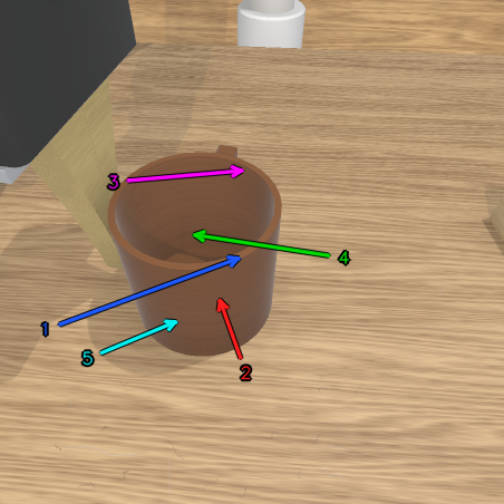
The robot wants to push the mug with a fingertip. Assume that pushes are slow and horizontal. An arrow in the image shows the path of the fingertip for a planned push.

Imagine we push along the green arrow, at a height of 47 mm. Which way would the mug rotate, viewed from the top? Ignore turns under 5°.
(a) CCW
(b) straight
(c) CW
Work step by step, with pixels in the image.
The push goes from (328, 255) to (194, 234).
In the image, it goes mostly left.
The center of mass is at (204, 255). Projected to the push's height, it's at (202, 237).
The push's line passes through the center of mass.
Pushing left, through the center of mass, slides it with almost no turn.
Answer: b
